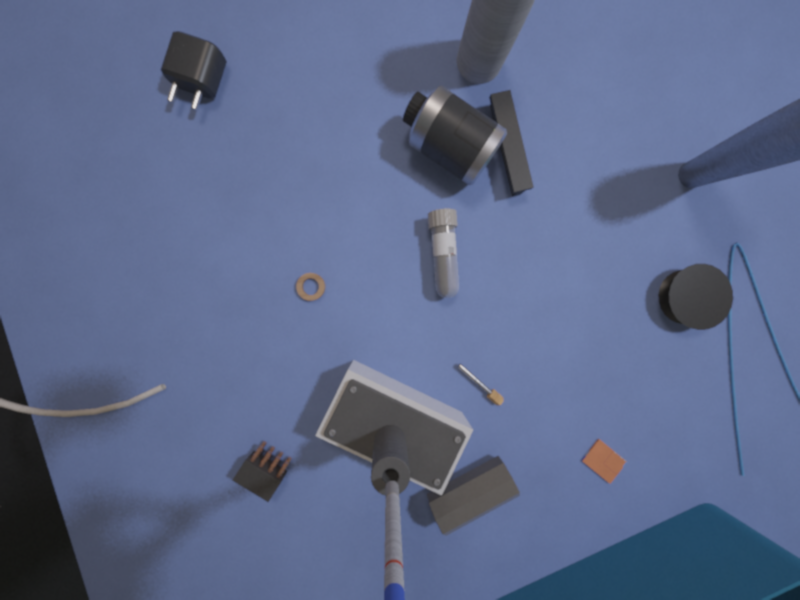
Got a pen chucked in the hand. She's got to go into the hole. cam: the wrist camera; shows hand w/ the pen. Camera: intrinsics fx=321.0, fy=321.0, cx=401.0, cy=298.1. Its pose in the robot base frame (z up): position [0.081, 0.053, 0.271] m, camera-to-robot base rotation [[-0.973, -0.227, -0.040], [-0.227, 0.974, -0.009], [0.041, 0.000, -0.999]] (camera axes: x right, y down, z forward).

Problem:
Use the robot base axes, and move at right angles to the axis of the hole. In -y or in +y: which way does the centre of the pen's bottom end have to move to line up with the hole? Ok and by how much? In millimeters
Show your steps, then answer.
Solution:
Move right ≈ -0.8 mm, along [-0.97, -0.24, 0.00]
Move away from the camera ≈ -0.9 mm, along [-0.24, 0.97, 0.00]
y: -0.8 × -0.24 + -0.9 × 0.97 = -0.7 mm
Answer: -y, 0.7 mm
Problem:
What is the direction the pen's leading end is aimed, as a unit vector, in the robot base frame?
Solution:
[0.00, 0.00, -1.00]
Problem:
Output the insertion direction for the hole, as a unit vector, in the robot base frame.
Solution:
[0.00, 0.00, -1.00]
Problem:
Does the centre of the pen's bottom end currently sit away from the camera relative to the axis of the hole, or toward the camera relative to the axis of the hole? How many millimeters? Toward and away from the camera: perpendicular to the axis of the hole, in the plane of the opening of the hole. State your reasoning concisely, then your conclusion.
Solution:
Leading end at (392, 486), hole at (390, 477)
Gap along the axis ≈ 7.5 mm
Pushed straight in, it lands at (391, 478)
Its miss has a component of 1.6 px away from the camera
Scale that way ≈ 1.76 px/mm
Offset = 1.6 / 1.76 = 0.9 mm
Answer: away, 0.9 mm
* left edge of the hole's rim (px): (382, 477)
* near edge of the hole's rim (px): (390, 468)
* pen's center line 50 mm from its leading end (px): (393, 561)
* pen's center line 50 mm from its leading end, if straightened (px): (393, 561)
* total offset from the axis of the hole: 1.2 mm
